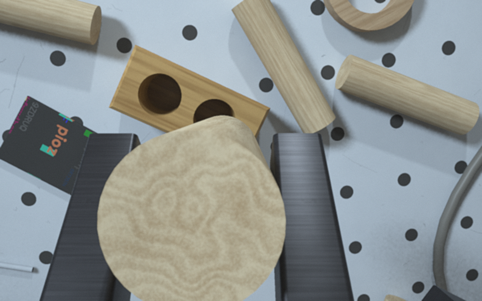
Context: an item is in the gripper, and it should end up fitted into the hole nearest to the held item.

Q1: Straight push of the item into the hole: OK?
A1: Not yet. Tilt the item's tail end 5 degrees to the right and 4 degrees toward the bottom of the picture, pivoting on its leading end. Then guide it straight in.
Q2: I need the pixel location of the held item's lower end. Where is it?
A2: (222, 150)
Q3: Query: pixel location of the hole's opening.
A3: (214, 120)
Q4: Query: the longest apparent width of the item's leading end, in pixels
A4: 70
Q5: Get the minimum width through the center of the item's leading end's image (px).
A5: 69
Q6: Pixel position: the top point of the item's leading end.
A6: (222, 115)
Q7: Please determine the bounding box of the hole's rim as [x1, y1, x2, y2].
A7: [193, 98, 235, 141]
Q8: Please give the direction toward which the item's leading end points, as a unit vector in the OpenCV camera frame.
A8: [0.00, -0.10, 0.99]
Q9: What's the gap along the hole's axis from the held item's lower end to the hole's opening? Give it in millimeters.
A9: Can't tell exactly from nearly end-on: probably 72 to 94 mm. A look from the side would settle it.
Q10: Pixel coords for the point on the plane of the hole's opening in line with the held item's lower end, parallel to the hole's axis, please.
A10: (214, 119)
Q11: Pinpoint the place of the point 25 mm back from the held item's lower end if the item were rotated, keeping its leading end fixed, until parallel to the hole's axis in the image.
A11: (227, 168)
